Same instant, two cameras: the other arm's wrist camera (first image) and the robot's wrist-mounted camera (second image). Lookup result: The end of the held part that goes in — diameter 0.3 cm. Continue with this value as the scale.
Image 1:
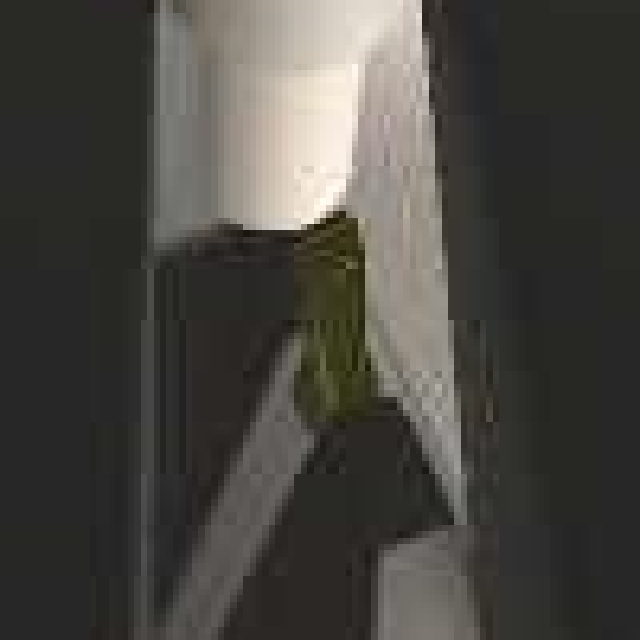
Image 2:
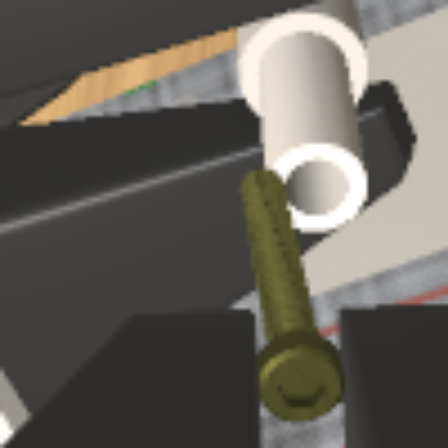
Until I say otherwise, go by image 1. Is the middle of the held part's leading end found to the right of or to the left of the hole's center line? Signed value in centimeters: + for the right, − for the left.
0.27

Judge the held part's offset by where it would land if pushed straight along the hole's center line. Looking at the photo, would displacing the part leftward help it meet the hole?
Yes

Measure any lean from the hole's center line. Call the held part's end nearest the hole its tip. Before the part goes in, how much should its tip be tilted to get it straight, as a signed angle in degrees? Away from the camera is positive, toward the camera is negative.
+5°

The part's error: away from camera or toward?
Toward the camera.

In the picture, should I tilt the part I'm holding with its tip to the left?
No

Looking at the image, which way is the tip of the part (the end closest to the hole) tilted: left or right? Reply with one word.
left

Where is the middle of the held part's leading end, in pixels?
(329, 238)

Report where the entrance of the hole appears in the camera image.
(274, 160)

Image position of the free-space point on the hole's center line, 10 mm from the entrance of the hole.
(268, 252)

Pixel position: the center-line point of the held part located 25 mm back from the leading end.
(336, 395)

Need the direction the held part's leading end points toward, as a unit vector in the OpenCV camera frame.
[-0.06, -0.48, -0.87]

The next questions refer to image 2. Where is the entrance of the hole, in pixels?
(316, 188)

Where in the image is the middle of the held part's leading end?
(262, 187)

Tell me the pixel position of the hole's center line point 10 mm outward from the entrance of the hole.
(326, 267)

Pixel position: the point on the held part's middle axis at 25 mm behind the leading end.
(300, 381)

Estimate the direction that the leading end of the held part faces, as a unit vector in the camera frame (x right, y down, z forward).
[-0.06, -0.48, 0.88]

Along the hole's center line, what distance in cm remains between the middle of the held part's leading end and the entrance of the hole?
0.16 cm

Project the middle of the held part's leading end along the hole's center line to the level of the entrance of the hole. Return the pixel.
(261, 175)

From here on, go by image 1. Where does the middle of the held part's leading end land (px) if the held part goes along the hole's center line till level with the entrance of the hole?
(331, 223)

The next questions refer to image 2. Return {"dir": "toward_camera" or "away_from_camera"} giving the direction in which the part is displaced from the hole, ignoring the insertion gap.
{"dir": "toward_camera"}

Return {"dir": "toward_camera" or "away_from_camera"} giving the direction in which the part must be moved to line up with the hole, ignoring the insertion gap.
{"dir": "away_from_camera"}
